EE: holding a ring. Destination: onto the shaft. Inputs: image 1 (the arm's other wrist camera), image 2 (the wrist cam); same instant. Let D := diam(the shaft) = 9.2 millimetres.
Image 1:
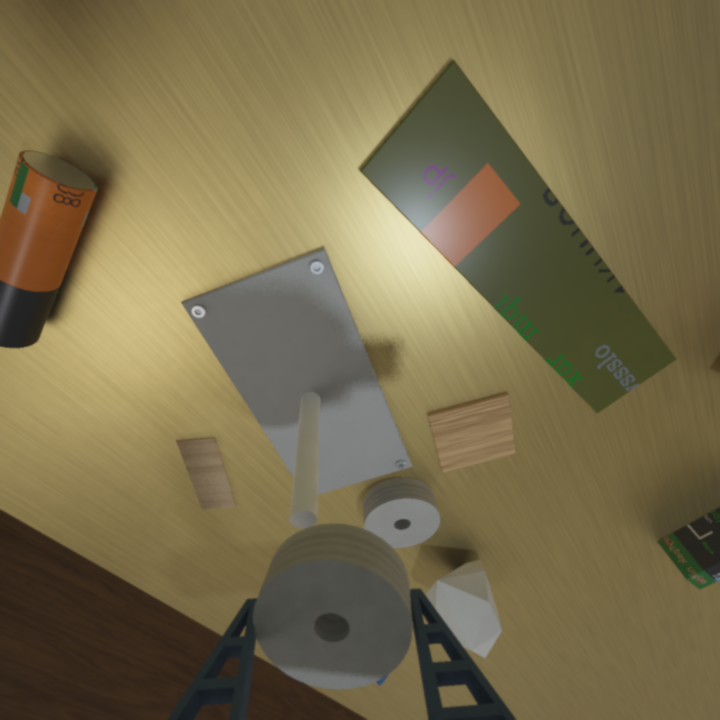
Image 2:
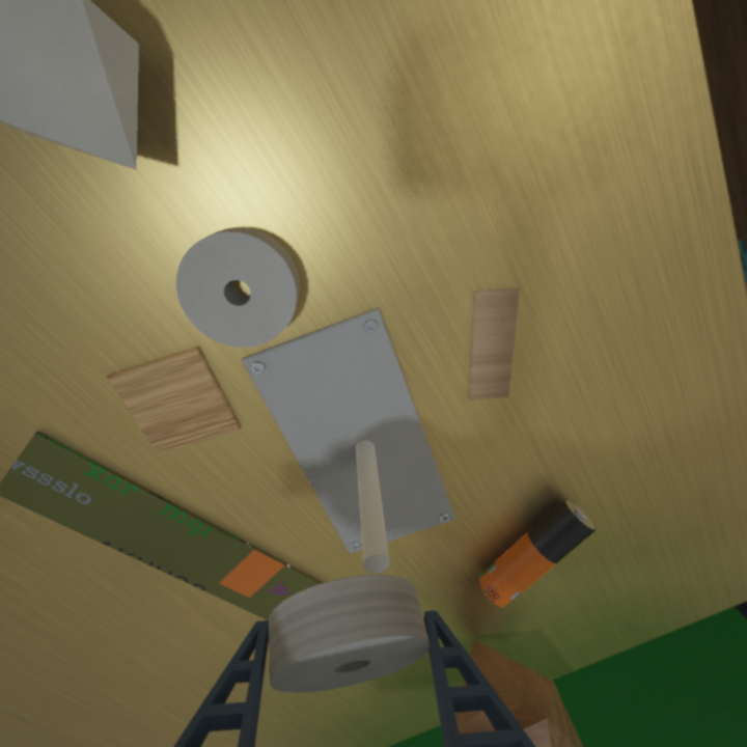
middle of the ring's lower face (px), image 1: (338, 584)
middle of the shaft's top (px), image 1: (303, 519)
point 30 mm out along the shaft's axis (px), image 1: (297, 613)
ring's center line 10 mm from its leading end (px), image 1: (334, 611)
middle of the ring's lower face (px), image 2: (344, 607)
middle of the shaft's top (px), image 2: (376, 563)
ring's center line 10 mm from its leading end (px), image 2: (349, 645)
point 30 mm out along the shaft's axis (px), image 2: (385, 653)
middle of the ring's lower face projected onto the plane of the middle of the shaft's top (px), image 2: (343, 553)
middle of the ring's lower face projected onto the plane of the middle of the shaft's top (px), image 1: (336, 528)
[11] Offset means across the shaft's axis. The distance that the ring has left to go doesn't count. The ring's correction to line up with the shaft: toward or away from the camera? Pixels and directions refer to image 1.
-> Toward
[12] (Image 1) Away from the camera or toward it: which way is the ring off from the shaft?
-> away
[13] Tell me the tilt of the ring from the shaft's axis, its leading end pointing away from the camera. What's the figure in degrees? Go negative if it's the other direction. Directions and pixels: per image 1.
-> 16.5
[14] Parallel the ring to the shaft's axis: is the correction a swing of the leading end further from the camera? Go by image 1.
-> no
